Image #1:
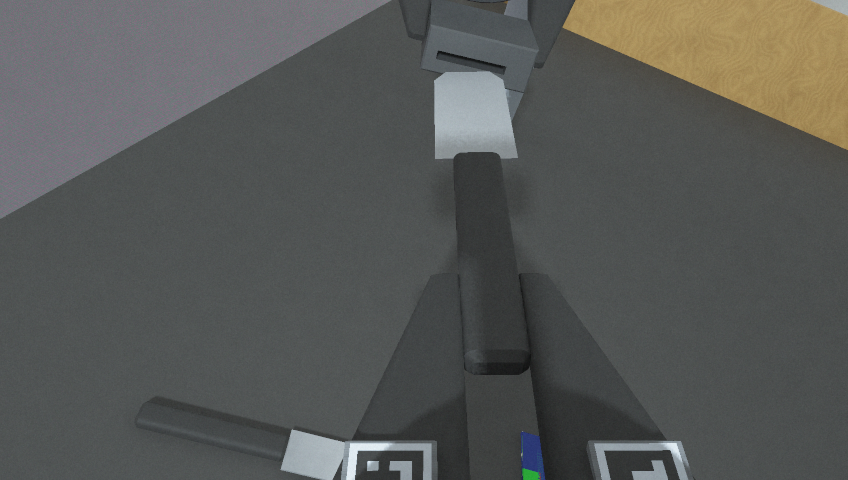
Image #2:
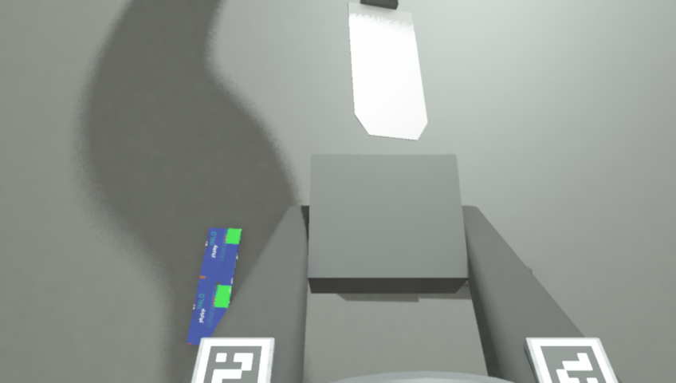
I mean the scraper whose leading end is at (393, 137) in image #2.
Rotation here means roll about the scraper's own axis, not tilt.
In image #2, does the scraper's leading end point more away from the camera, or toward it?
toward

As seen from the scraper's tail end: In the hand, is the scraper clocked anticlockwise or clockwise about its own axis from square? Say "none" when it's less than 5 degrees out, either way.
none
